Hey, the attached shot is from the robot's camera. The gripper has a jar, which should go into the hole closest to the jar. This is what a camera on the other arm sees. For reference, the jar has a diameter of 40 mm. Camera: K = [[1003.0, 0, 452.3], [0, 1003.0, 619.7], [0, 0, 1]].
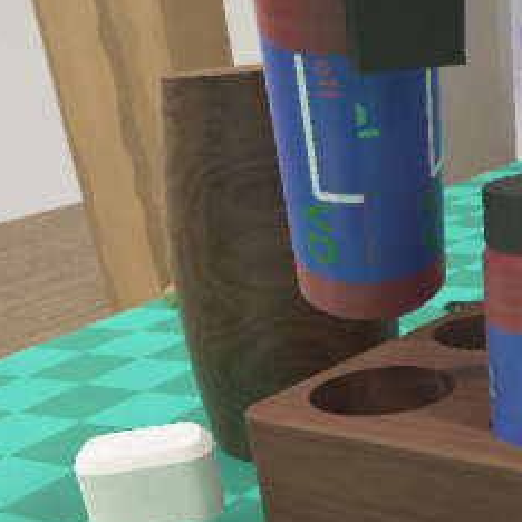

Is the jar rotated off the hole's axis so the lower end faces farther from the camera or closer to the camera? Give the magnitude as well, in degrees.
farther, 19°
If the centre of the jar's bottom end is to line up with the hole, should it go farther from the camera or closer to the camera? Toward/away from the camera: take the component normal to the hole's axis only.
closer
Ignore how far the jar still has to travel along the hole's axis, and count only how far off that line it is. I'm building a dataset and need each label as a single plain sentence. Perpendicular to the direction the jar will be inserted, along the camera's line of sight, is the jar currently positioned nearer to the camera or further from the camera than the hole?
It is positioned further from the camera.
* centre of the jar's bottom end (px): (373, 282)
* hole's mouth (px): (382, 389)
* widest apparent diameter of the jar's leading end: 132 px
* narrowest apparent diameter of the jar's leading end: 74 px
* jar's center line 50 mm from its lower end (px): (354, 91)
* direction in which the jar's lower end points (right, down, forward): [0.03, 0.63, 0.78]
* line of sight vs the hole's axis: 72°
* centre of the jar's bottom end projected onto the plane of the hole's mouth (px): (384, 379)
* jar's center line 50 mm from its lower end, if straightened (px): (349, 74)
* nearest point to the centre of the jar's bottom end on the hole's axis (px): (370, 290)
